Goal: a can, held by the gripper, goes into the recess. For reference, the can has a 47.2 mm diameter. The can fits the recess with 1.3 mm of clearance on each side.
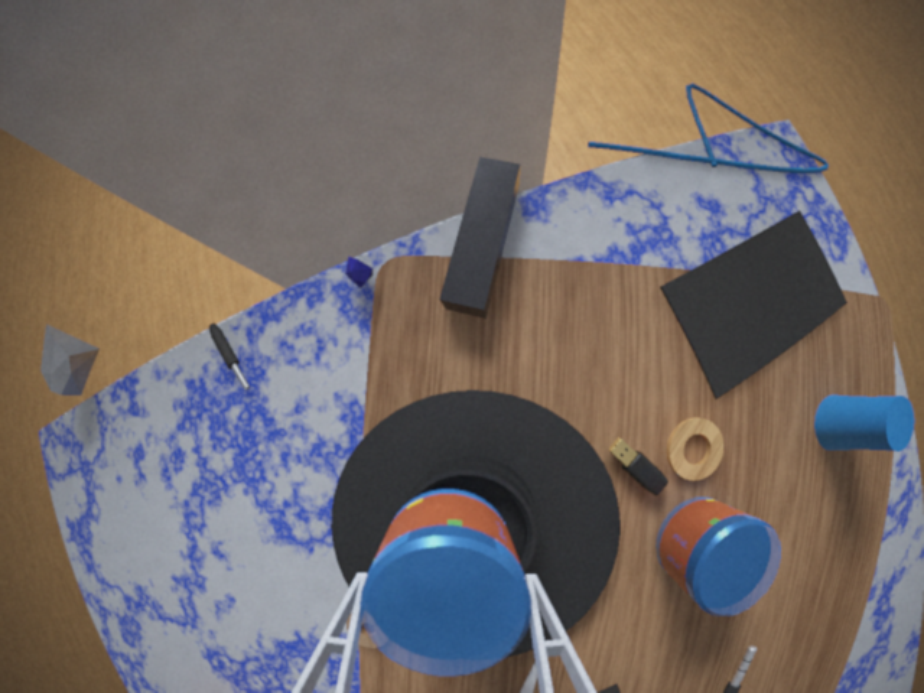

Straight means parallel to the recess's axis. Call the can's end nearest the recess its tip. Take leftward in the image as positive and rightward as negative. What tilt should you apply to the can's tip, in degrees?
-7°
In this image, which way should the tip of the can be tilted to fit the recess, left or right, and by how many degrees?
Right, 7 degrees
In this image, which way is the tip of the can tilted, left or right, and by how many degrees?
Left, 7 degrees
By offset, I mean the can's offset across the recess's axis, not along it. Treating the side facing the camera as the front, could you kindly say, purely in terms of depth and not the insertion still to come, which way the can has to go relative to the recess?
Toward the front
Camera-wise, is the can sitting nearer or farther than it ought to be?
farther
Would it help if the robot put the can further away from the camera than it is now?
No
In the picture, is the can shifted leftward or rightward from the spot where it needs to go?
It's shifted leftward.
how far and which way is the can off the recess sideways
5.8 mm left
